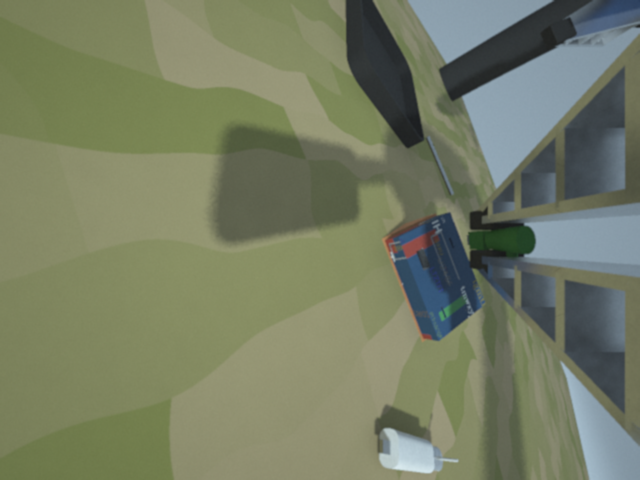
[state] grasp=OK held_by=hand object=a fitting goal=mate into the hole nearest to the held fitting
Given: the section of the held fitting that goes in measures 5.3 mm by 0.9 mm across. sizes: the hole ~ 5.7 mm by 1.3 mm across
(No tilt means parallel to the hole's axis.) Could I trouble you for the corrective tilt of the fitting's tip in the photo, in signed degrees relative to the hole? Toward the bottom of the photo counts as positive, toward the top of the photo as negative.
+5°
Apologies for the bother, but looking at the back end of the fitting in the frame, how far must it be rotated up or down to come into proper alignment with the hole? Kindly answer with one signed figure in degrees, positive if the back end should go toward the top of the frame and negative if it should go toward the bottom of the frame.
+5°
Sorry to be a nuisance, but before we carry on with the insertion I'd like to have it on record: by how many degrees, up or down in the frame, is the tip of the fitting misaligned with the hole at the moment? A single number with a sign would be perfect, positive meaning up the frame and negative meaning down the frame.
+5°
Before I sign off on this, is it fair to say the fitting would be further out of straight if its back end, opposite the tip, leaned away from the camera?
No
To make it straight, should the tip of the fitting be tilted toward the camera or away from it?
The tip should be tilted 28° toward the camera.
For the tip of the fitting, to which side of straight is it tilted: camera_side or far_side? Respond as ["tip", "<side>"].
["tip", "far_side"]
